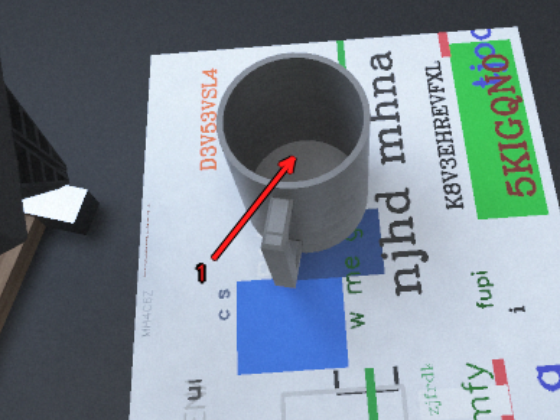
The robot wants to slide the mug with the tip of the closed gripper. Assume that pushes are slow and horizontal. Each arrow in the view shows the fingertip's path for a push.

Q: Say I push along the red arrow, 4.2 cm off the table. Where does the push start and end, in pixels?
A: From [214, 257] to [292, 159]

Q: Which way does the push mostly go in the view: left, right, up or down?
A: up

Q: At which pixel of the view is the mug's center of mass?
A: [299, 173]

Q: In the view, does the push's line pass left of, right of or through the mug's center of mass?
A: Left of it

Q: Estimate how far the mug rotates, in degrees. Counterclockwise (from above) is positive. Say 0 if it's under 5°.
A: -27
